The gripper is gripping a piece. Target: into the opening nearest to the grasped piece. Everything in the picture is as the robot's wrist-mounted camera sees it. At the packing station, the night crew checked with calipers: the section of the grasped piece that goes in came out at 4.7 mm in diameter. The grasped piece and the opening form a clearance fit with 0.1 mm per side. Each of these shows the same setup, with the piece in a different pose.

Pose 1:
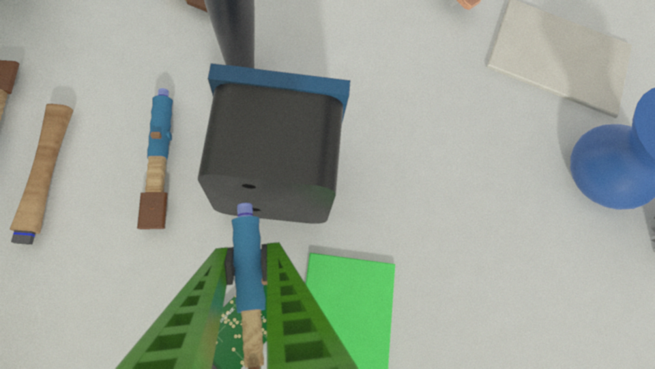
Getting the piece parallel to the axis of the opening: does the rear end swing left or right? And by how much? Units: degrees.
12° left
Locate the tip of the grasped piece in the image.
x=244, y=205
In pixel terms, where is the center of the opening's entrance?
x=248, y=186

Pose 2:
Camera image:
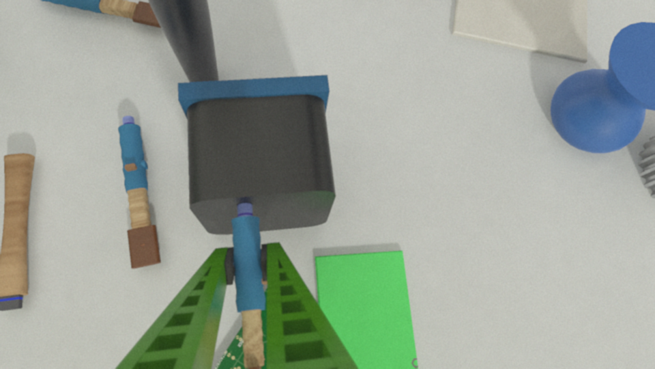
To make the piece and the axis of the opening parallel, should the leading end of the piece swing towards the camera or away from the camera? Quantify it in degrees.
0°
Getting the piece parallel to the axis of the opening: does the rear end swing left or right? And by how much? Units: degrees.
0°
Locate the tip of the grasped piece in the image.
x=244, y=205
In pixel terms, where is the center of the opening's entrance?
x=244, y=204

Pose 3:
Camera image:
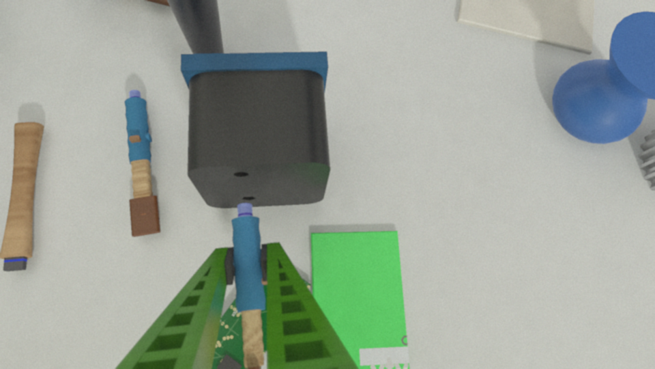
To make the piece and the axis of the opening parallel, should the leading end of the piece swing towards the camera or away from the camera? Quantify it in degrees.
1° towards
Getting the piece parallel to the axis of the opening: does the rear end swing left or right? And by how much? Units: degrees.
2° left
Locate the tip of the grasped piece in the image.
x=244, y=205
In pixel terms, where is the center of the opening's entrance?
x=241, y=174

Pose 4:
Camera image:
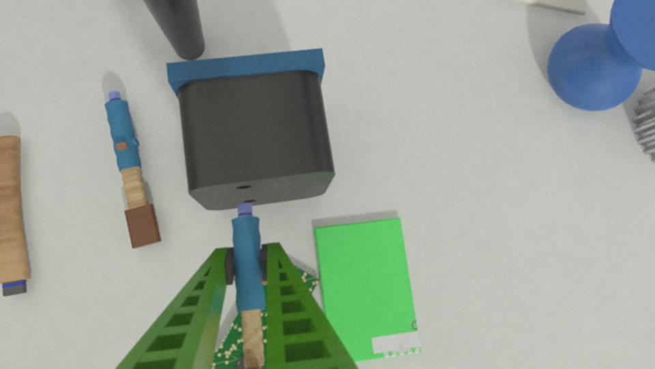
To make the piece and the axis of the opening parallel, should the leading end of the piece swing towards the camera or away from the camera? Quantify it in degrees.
7° towards
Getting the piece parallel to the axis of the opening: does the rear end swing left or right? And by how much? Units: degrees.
3° right
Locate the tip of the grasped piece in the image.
x=244, y=205
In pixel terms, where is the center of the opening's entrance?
x=243, y=187

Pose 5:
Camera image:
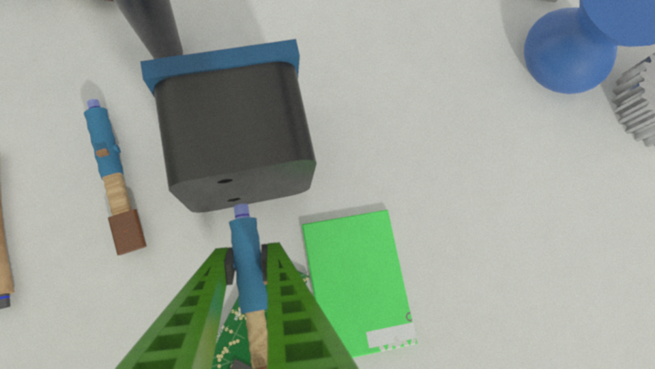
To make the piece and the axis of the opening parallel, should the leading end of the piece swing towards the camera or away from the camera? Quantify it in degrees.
1° towards
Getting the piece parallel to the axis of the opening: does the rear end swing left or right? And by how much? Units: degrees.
3° right
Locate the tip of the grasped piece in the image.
x=240, y=205
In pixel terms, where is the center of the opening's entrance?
x=224, y=181

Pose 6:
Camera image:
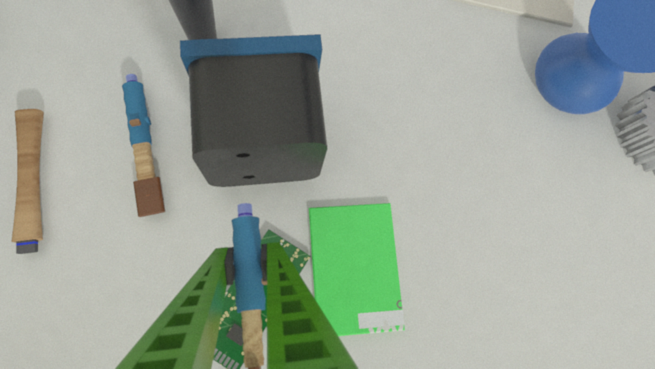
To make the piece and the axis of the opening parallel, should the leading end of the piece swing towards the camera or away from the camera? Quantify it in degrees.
4° towards
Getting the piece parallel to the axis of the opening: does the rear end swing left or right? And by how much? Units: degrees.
0°
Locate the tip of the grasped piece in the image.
x=244, y=205
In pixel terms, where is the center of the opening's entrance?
x=243, y=155
